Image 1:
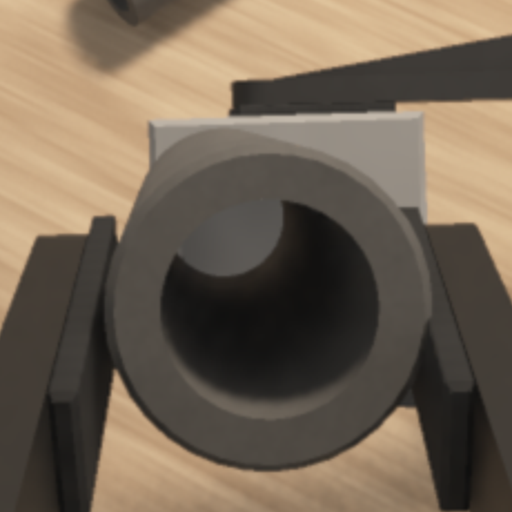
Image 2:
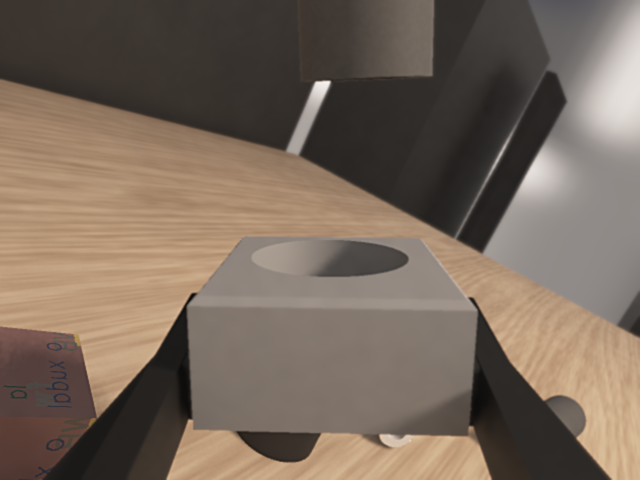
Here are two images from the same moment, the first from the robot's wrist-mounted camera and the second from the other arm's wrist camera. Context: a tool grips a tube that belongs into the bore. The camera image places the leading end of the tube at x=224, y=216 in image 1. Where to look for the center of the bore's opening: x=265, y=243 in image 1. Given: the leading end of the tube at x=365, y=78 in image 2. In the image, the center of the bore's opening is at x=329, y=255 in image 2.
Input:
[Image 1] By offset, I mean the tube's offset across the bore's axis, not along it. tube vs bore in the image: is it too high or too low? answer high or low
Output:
high
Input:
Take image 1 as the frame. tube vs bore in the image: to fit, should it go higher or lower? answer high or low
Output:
low
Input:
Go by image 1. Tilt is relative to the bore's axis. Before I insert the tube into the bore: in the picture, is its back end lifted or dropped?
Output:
Dropped
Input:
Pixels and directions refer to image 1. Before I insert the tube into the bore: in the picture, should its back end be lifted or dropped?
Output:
Lifted
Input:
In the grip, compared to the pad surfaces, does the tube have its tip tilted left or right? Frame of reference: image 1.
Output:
Left
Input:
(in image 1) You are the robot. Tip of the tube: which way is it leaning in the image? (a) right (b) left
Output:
b
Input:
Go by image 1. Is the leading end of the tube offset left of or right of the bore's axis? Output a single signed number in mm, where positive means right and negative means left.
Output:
-6.0
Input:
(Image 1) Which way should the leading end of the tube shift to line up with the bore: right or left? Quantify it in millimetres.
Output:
Right, 6.0 mm
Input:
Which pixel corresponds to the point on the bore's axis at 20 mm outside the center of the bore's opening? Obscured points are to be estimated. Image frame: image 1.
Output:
x=269, y=254
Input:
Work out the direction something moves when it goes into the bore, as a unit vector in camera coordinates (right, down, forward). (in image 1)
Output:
[0.01, 0.04, 1.00]
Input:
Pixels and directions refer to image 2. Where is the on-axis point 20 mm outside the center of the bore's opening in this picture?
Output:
x=331, y=141
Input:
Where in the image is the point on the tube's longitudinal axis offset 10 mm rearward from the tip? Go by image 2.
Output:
x=365, y=17
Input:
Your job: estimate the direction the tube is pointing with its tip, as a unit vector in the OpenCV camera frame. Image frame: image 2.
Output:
[0.03, 0.96, 0.27]
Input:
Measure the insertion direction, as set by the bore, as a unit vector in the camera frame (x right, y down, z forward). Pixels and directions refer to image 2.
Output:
[0.00, 0.98, 0.22]
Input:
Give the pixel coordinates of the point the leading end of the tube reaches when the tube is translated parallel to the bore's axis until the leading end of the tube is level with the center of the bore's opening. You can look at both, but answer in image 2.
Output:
x=361, y=248
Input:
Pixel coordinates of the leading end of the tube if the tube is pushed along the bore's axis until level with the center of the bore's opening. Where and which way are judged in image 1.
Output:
x=226, y=206
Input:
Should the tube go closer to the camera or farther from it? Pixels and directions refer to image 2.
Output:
Closer
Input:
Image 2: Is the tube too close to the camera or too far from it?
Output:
Too far
